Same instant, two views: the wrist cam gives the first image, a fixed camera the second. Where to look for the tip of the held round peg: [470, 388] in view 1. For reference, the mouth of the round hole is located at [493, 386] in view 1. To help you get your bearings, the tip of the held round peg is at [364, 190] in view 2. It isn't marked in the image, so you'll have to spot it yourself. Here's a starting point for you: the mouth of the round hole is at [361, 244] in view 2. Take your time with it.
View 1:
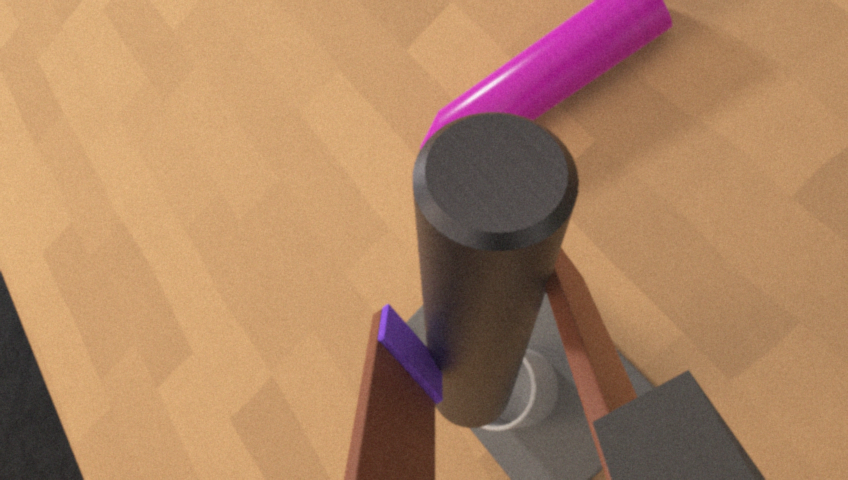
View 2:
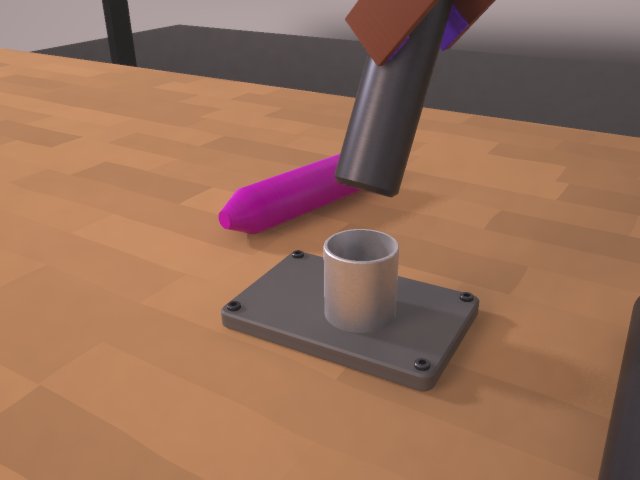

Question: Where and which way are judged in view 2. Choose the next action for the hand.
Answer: Swing the held round peg's tail end 15° left and 23° closer to the camera, pivoting on its tip. Move the held round peg 0.9 mm left and 0.8 mm farther from the camera. Then guide it straight in.
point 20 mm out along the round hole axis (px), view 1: [473, 385]
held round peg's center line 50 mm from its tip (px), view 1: [476, 335]
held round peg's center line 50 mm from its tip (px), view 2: [400, 62]
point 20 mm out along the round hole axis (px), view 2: [362, 199]
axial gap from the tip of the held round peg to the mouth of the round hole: 24.1 mm
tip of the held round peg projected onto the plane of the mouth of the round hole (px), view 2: [363, 245]
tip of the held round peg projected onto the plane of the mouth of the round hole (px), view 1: [495, 389]
